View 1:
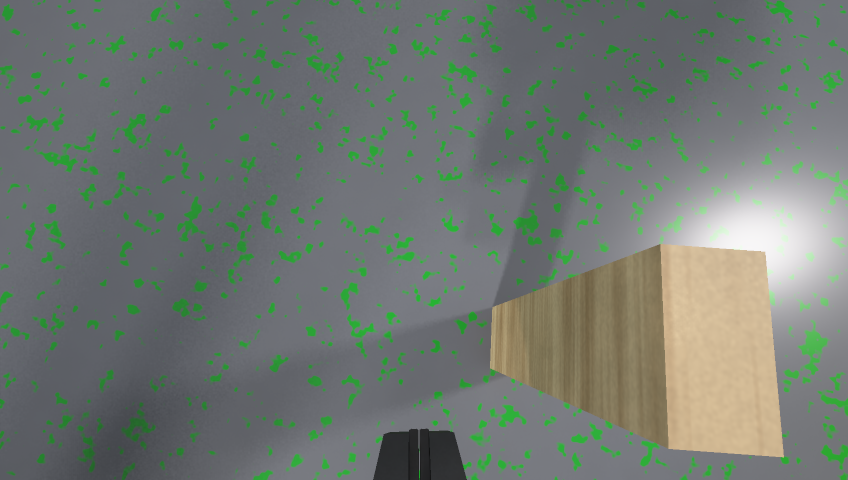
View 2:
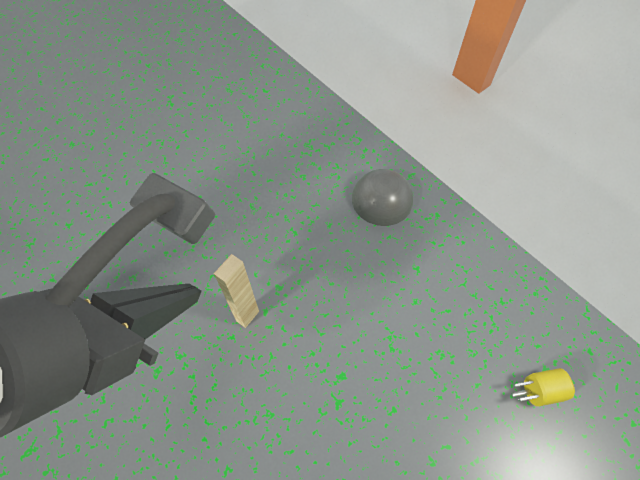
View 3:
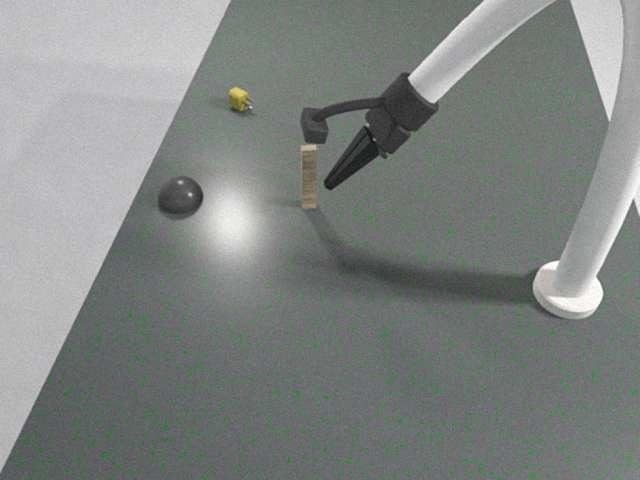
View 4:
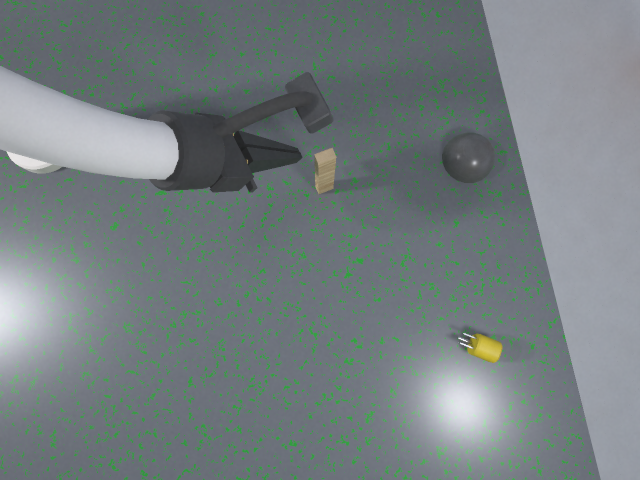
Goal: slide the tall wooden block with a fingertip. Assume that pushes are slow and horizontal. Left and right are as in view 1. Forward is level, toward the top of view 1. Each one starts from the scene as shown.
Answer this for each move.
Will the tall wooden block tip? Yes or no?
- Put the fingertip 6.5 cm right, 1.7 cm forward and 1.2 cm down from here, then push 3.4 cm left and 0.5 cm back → Yes
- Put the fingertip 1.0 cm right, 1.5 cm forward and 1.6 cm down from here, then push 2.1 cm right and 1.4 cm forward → Yes
